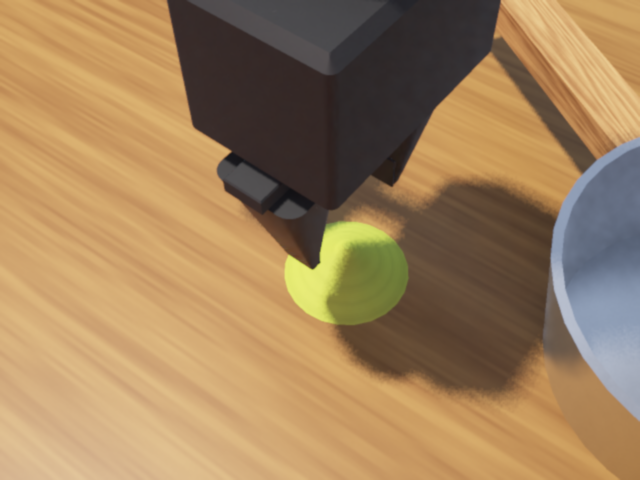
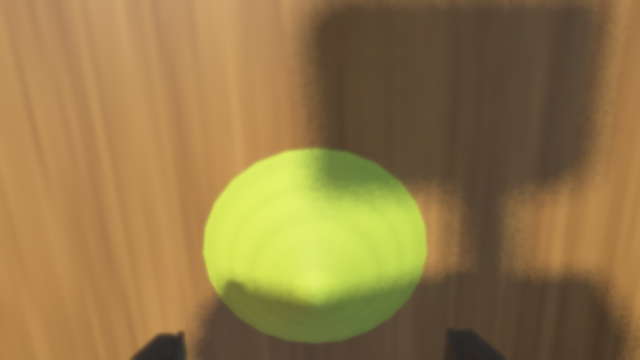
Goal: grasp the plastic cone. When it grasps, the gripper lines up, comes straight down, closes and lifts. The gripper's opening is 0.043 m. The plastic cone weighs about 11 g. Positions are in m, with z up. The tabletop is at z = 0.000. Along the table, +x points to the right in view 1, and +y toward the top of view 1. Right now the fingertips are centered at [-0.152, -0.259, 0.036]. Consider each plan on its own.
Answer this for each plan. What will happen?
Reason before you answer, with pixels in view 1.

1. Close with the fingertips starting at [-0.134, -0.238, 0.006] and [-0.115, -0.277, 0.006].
Open fingertips: [386, 218] and [442, 298]
Their height above the table: 0.006 m
Way in: clear.
Between the pads: nothing. They close 0.002 m short of it.
Answer: The fingers miss it, and close on air.

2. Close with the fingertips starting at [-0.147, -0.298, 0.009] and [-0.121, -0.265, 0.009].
Open fingertips: [359, 345] and [425, 267]
Their height above the table: 0.009 m
Way in: clear.
Between the pads: nothing. They close 0.007 m short of it.
Answer: The fingers miss it, and close on air.
